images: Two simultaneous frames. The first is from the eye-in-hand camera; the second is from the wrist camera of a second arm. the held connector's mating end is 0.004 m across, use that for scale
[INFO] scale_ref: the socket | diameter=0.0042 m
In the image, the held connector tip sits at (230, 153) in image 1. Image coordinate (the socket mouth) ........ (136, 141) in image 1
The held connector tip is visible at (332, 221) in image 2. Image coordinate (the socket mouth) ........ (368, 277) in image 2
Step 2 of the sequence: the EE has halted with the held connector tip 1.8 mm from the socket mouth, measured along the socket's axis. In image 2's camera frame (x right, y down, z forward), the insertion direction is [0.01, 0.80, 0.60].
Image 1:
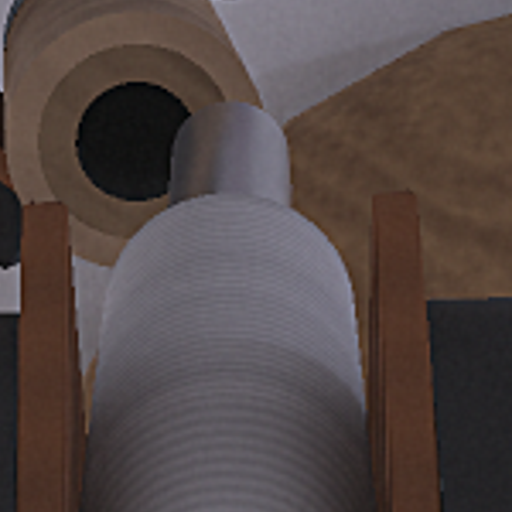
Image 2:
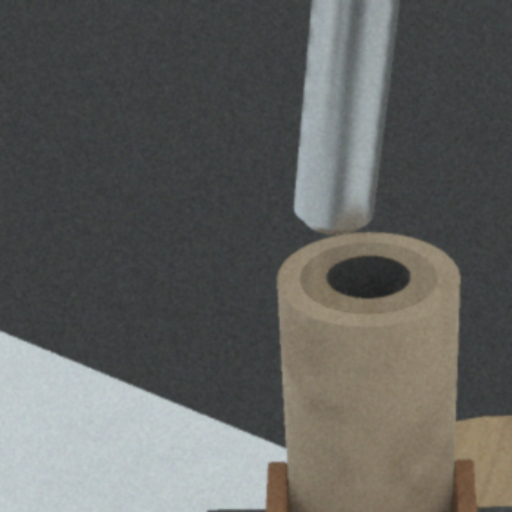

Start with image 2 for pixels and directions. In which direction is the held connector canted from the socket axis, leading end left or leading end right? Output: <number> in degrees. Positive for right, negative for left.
-7
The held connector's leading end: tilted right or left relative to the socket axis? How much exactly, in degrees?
Left, 7°
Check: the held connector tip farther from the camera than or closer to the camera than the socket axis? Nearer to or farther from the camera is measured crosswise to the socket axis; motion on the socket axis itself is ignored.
Farther
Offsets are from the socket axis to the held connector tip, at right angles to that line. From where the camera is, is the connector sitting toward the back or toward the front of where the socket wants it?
back
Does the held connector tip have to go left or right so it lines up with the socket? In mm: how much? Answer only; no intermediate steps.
Right, 1.7 mm
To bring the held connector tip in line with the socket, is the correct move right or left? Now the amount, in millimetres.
Right, 1.7 mm
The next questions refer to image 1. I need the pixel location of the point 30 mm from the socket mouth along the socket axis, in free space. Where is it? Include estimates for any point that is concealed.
(185, 330)
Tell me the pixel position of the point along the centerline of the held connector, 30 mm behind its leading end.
(228, 456)
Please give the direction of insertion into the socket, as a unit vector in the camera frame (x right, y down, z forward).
[-0.06, -0.15, 0.99]
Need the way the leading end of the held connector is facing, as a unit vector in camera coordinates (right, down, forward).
[0.01, -0.24, 0.97]
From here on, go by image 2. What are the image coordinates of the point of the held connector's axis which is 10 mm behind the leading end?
(352, 30)
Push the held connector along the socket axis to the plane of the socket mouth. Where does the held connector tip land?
(333, 251)
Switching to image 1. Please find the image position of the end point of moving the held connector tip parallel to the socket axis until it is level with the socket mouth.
(226, 145)
